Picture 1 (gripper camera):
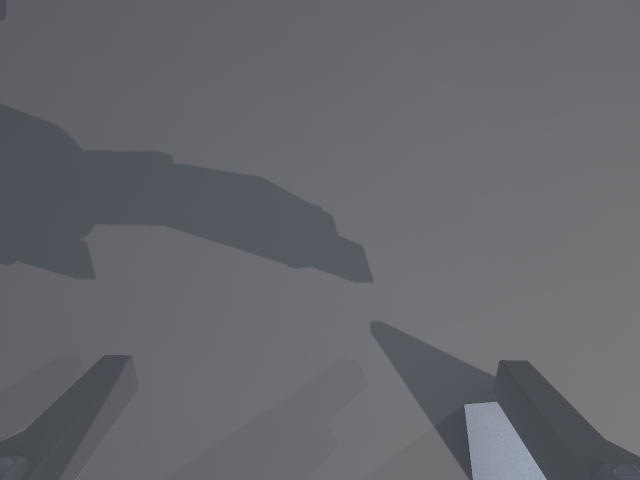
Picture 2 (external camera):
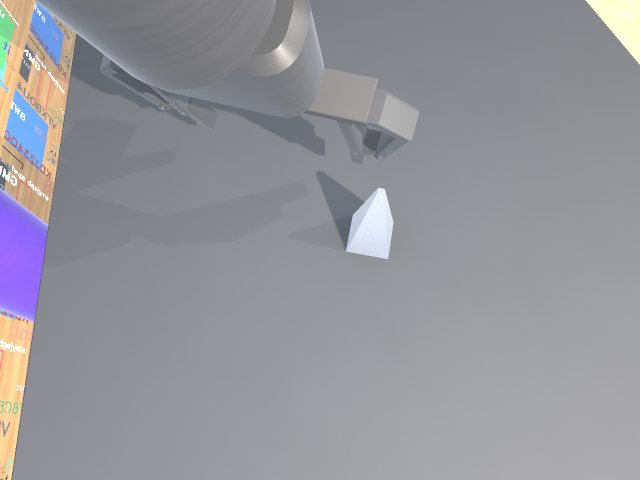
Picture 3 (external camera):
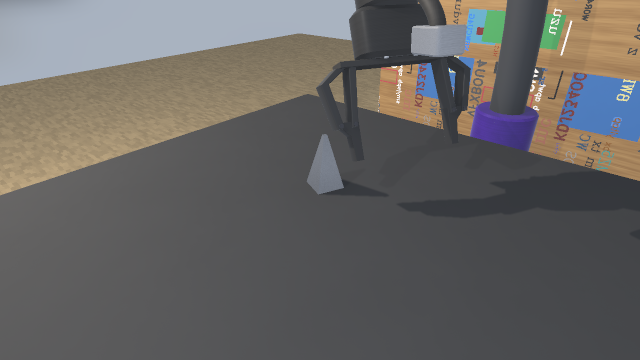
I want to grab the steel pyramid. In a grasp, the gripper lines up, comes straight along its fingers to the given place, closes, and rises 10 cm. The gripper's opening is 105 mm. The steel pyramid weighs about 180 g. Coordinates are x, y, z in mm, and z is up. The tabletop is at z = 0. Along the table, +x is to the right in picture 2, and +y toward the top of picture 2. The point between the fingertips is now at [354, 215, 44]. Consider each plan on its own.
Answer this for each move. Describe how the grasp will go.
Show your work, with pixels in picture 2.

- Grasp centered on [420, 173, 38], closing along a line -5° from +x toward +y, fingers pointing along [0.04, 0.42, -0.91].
Open fingertips: [301, 184] and [455, 195]
Their height above the table: 38 mm
Way in: clear.
The fingers overlap it by 28 mm from their tips.
They meet a corner or a slope.
That's too steep for friction to hold.
Answer: It slips out as the fingers close.

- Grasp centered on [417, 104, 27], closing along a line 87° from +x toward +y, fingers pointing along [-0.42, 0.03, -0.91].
Open fingertips: [379, 378] and [377, 218]
Their height above the table: 27 mm
Way in: a finger hits the steel pyramid at [386, 197].
Answer: A finger hits the steel pyramid on the way in.

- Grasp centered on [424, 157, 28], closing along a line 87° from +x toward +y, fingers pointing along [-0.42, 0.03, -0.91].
Open fingertips: [385, 289] and [382, 156]
Their height above the table: 28 mm
Way in: clear.
The fingers overlap it by 14 mm from their tips.
Width at the pads: 19 mm
Once gripped, the pads press on it about 15° from head-on.
Weight: about 180 g
Center of mass: [372, 225]
The pads can hold that.
Answer: It's held firmly, and lifts cleanly.

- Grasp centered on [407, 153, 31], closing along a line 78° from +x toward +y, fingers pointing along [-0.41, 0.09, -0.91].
Open fingertips: [345, 292] and [371, 159]
Their height above the table: 31 mm
Way in: clear.
The fingers overlap it by 32 mm from their tips.
Width at the pads: 18 mm
Once gripped, the pads press on it about 15° from head-on.
Weight: about 180 g
Center of mass: [372, 225]
The pads can hold that.
Answer: It's held firmly, and lifts cleanly.

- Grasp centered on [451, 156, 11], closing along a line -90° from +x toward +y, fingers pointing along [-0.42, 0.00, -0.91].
Open fingertips: [425, 300] and [410, 172]
Their height above the table: 11 mm
Way in: clear.
Between the pads: nothing. They close 16 mm to the side of it.
Answer: The fingers miss it, and close on air.
